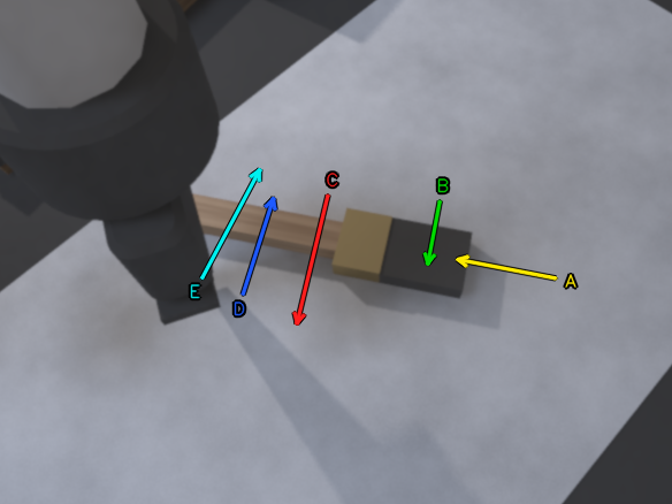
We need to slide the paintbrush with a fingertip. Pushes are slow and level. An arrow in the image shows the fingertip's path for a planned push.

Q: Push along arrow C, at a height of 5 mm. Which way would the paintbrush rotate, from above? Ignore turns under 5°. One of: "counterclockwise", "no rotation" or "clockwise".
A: counterclockwise
